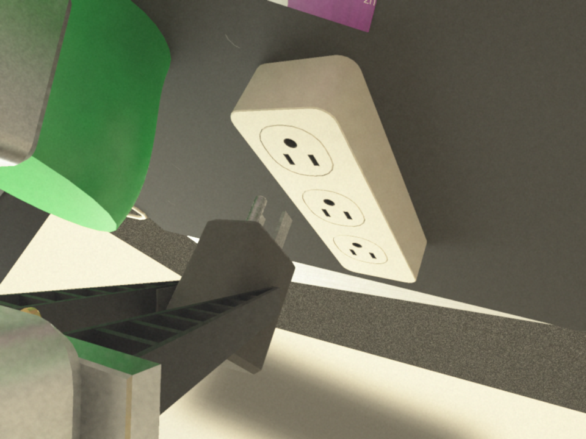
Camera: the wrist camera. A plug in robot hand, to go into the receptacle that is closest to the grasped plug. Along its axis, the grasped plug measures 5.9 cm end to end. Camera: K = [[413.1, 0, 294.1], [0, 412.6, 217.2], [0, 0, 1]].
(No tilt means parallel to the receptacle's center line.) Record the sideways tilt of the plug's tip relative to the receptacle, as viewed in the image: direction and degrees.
Left, 3.2°
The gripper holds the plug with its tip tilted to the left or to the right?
The tip is tilted to the left.
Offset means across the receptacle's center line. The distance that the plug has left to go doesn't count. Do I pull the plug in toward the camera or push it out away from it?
Push it out away from the camera, 3.3 mm.
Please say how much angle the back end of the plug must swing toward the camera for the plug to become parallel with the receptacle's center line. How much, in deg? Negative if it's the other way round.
-4.9
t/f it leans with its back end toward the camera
true
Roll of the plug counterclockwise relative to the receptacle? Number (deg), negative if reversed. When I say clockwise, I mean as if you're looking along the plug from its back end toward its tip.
-1.1
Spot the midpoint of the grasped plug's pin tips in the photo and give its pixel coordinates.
[268, 207]
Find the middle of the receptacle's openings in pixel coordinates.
[296, 152]
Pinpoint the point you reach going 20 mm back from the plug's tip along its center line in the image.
[250, 251]
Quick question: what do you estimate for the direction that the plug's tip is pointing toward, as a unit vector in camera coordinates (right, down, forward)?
[0.30, -0.84, 0.46]
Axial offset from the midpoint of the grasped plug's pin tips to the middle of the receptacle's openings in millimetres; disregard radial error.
29.9 mm
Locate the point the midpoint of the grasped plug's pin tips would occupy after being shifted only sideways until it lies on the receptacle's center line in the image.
[268, 210]
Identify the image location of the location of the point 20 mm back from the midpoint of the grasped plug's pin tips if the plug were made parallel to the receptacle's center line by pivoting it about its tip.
[247, 252]
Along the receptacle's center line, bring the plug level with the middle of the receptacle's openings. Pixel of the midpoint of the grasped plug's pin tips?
[296, 147]
